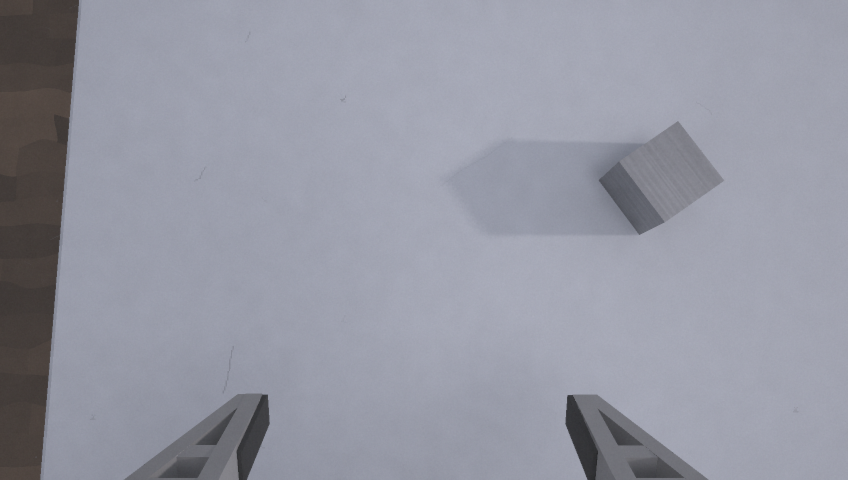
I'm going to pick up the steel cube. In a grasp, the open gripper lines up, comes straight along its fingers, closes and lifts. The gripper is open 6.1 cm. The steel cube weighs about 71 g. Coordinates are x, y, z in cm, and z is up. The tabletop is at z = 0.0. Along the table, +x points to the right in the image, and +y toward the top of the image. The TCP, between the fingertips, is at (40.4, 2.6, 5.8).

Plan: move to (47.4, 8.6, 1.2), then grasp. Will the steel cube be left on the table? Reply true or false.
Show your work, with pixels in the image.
Open fingertips: (554, 180) and (764, 181)
Their height above the table: 1.2 cm
Way in: clear.
The fingers overlap it by 1.1 cm from their tips.
Width at the pads: 2.8 cm
Once gripped, the pads press on it about 5° from head-on.
Weight: about 71 g
Center of mass: (657, 180)
The pads can hold that.
Answer: false

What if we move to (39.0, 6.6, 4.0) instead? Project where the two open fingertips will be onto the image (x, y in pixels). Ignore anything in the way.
(234, 231) and (486, 232)

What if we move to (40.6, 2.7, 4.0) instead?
(296, 398) and (559, 398)

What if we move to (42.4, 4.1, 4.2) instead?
(372, 336) and (633, 337)

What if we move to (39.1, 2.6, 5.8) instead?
(207, 408) and (504, 409)
